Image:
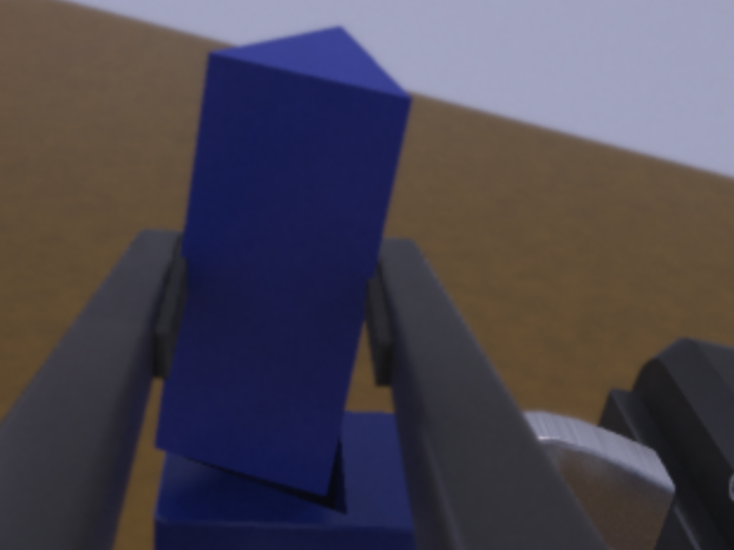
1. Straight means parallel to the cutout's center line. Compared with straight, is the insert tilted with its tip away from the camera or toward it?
It's tilted with its tip away from the camera.
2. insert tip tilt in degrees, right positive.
-7
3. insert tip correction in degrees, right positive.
7
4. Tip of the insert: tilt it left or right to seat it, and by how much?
Right by 7°
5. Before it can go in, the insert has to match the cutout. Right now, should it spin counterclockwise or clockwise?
clockwise
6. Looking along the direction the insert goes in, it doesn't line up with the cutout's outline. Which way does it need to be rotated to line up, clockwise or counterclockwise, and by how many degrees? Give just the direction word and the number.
clockwise 18
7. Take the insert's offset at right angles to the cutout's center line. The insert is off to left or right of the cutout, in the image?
Left
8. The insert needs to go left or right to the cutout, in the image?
Right
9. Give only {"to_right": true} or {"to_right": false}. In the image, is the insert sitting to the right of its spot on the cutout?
{"to_right": false}
